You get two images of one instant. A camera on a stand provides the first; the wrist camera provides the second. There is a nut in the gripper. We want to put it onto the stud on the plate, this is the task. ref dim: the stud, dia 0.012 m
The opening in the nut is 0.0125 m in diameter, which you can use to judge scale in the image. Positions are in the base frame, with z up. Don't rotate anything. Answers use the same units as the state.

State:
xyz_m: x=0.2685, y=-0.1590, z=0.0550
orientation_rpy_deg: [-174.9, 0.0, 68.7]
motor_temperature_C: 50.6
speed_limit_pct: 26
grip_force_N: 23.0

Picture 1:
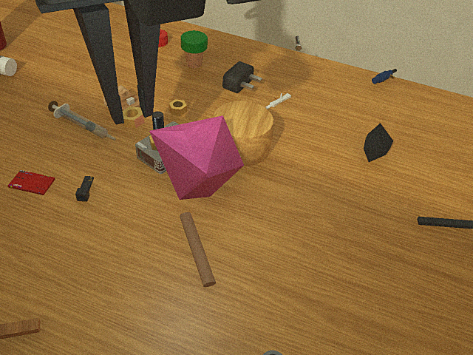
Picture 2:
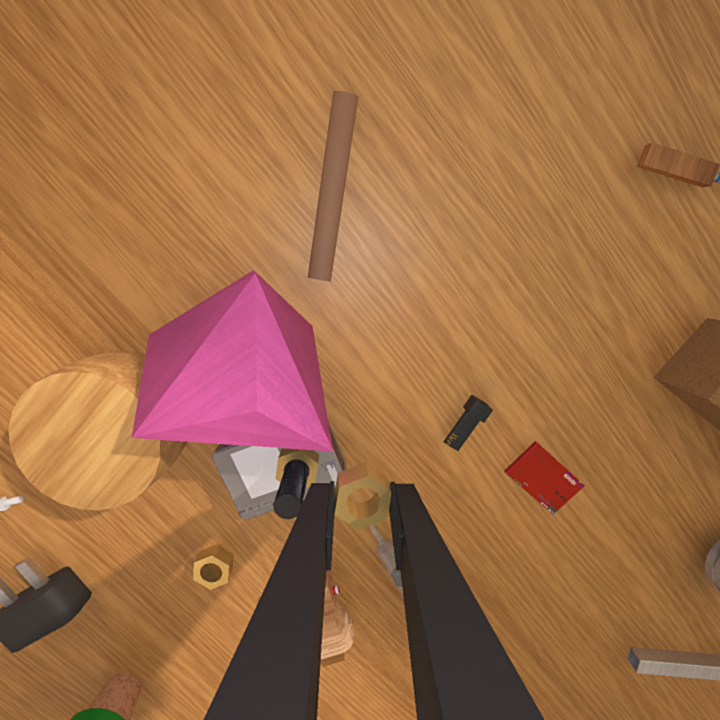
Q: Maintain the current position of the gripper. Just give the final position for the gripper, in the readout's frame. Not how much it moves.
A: x=0.2685, y=-0.1590, z=0.0550
